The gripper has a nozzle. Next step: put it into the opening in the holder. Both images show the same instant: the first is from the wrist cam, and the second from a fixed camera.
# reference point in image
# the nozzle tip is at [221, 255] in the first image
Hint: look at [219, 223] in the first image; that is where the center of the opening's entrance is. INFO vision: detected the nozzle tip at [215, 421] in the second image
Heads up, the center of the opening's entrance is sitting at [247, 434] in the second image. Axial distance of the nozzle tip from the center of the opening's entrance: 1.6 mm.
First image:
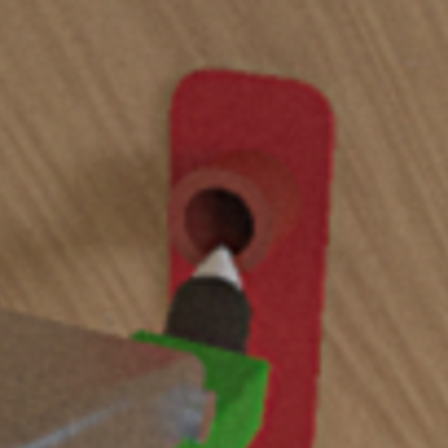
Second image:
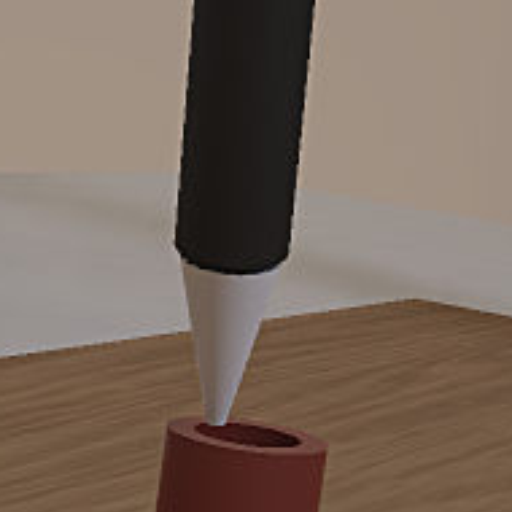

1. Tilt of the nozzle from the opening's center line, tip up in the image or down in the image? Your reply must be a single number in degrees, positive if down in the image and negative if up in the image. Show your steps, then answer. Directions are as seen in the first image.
Tip at [221, 255]
30 mm back along its center line: [206, 338]
If it were straight, that would be at [164, 302]
The difference has a component of 37.8 px down in the image
At about 6.61 px/mm, that's 37.8 / 6.61 = 5.7 mm
Its tail end leans asin(5.7 / 30) = 11° that way, so its tip points up in the image
Final answer: -11
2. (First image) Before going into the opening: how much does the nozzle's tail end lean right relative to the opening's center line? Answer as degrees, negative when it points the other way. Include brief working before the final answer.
Tip at [221, 255]
30 mm back along its center line: [206, 338]
If it were straight, that would be at [164, 302]
The difference has a component of 35.0 px right
At about 6.67 px/mm, that's 35.0 / 6.67 = 5.2 mm
Its tail end leans asin(5.2 / 30) = 10° that way, so its tip points left
Final answer: 10
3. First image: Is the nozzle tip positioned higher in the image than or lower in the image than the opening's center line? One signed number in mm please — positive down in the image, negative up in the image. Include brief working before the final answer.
Tip at [221, 255], opening at [219, 223]
Gap along the axis ≈ 1.6 mm
Pushed straight in, it lands at [224, 252]
Its miss has a component of 29.7 px down in the image
Scale that way ≈ 5.88 px/mm
Offset = 29.7 / 5.88 = 5.1 mm
Final answer: 5.1
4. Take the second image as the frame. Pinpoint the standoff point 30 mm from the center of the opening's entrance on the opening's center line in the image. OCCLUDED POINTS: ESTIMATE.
[283, 172]
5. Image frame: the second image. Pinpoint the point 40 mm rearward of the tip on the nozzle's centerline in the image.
[247, 77]
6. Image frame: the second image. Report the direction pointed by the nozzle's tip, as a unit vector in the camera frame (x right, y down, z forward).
[-0.05, 0.92, 0.38]
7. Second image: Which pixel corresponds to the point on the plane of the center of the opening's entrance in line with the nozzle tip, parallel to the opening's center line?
[213, 435]
